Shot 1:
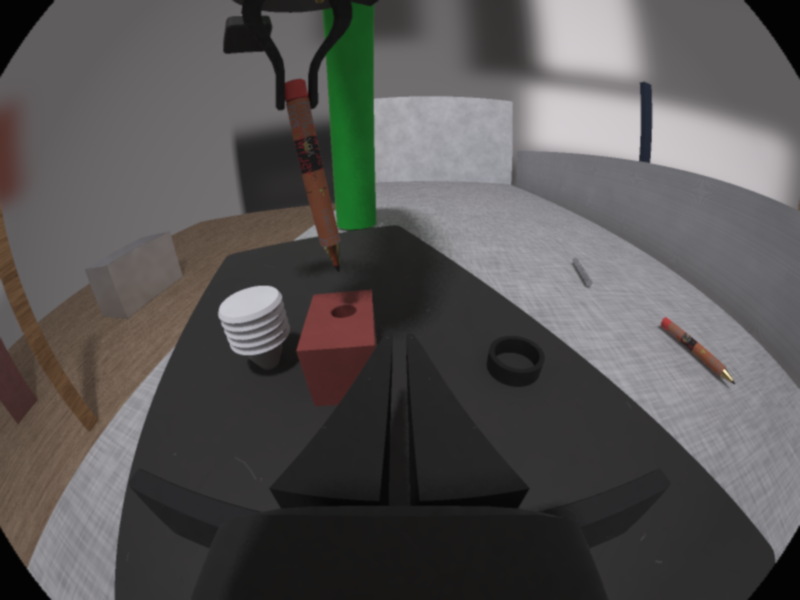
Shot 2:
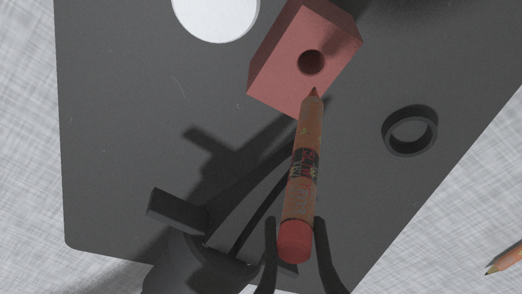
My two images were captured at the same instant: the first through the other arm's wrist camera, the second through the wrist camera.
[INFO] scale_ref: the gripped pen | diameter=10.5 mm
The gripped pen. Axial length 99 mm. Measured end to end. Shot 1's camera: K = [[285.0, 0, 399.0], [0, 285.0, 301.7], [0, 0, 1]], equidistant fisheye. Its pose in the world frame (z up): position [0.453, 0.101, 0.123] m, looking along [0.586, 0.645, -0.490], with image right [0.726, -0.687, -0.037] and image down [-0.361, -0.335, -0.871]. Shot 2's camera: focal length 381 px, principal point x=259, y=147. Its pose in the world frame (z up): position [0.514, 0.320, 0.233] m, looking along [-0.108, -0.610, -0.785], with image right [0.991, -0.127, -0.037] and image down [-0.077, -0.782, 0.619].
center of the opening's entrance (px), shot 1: x=343, y=310
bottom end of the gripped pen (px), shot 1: x=338, y=271
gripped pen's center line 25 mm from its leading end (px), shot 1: x=326, y=228
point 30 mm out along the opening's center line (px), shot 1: x=336, y=261
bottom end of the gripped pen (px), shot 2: x=314, y=87
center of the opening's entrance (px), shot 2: x=311, y=63
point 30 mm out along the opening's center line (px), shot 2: x=315, y=90
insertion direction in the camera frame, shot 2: [0.04, -0.62, 0.78]
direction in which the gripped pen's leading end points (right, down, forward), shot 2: [0.18, -0.62, 0.77]
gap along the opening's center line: 24.7 mm
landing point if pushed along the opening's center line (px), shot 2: x=311, y=65
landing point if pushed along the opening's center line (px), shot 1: x=344, y=311

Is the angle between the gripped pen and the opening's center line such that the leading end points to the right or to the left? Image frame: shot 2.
right

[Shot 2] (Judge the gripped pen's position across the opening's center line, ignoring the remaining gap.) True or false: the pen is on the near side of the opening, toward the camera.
False

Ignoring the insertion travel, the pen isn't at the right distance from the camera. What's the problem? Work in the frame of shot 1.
It's too close to the camera.

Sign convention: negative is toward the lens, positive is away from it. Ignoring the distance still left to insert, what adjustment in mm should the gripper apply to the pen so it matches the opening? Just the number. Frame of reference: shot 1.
1.2
